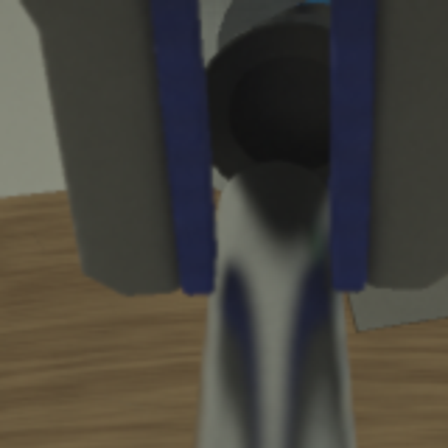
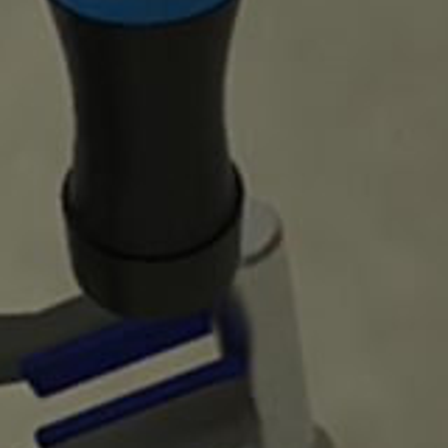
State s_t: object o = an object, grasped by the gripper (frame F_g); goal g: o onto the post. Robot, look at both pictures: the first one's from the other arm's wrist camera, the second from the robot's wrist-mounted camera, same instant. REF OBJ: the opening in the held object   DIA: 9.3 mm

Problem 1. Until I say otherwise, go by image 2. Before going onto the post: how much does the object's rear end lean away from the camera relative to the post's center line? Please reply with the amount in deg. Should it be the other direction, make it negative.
-4
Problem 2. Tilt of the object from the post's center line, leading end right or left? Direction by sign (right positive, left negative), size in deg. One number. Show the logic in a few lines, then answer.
Leading end at [155, 253]
20 mm back along its center line: [148, 79]
If it were straight, that would be at [97, 76]
The difference has a component of 48.1 px right
At about 14.23 px/mm, that's 48.1 / 14.23 = 3.4 mm
Its rear end leans asin(3.4 / 20) = 10° that way, so its leading end points left
=> -10
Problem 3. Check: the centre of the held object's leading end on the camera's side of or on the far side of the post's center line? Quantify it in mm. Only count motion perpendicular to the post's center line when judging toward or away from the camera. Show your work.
Image 2: leading end at [155, 253], post at [234, 227]
Image 1: leading end at [292, 114], post at [276, 208]
Let g be the gap along the axis, d the offset away from image 2's camera, and s the offset to the right in image 2
s ≈ -7.2 mm
In image 2 it looks -0.8 mm out along the axis: 0.68 g + 0.73 d + 0.04 s = -0.8
In image 1 it looks 1.1 mm across the axis (right is positive): -0.99 d + 0.12 s = 1.1
Solving: g = 1.4 mm, d = -2.0 mm
=> 2.0 mm to the camera's side
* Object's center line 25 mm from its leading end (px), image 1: [313, 71]
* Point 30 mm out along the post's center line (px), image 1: [277, 89]
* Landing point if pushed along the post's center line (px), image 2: [158, 264]
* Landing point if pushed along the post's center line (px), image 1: [292, 121]
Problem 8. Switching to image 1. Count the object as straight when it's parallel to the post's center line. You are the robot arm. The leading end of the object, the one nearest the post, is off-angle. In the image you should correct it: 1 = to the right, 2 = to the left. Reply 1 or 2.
1
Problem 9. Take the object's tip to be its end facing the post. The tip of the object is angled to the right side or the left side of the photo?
It is angled to the left side.
